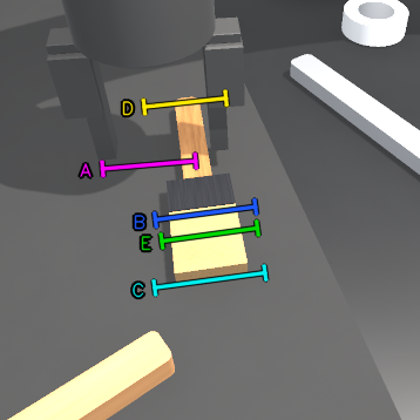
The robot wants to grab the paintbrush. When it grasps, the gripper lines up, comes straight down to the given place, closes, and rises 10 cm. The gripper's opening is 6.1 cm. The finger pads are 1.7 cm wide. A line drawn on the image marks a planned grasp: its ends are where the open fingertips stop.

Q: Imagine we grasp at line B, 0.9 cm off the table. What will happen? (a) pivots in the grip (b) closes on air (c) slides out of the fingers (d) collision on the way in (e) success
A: e
